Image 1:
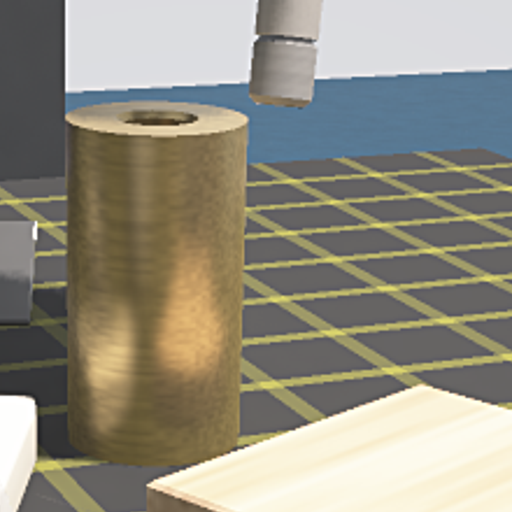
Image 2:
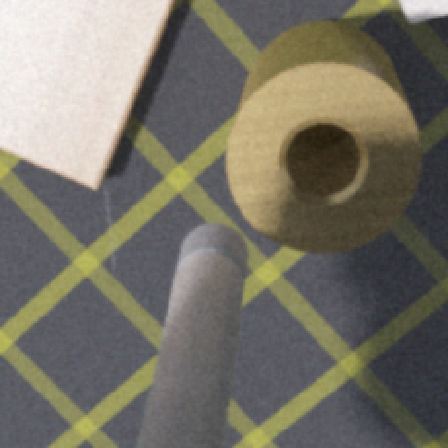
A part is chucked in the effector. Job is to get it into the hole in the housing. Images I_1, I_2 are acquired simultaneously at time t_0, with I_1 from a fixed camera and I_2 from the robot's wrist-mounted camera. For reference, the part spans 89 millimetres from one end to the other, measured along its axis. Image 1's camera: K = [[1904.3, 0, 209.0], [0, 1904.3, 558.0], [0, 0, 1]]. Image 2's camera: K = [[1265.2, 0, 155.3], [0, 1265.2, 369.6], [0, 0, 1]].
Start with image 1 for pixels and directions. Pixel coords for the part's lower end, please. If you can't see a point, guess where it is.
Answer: (279, 105)

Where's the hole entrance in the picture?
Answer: (156, 117)

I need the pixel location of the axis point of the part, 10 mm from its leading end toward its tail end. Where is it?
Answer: (287, 29)

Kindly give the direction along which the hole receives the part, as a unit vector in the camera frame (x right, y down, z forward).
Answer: [-0.02, 0.92, 0.40]

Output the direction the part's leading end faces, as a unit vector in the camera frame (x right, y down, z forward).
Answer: [-0.10, 0.97, 0.21]

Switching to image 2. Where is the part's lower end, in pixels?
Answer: (215, 249)

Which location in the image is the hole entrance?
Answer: (323, 161)

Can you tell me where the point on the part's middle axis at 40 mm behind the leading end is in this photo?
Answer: (183, 434)

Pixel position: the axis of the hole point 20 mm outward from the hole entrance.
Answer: (324, 200)

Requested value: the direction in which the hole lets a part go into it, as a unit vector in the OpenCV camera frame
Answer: [0.12, -0.37, 0.92]

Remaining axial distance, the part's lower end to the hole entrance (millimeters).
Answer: 0.8 mm

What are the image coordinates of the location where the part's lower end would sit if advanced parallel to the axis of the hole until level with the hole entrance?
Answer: (216, 247)

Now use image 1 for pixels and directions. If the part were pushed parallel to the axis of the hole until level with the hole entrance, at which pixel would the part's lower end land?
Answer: (278, 111)

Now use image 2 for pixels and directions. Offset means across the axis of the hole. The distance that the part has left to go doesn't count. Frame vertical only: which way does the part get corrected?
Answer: Toward the top

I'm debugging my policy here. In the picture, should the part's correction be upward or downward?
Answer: Upward

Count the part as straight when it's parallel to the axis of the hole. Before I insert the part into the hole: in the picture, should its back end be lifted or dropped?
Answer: Lifted

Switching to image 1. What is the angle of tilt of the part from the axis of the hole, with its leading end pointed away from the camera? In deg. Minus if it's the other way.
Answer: -11

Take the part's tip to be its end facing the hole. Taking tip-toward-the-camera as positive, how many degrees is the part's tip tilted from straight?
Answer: 11 degrees
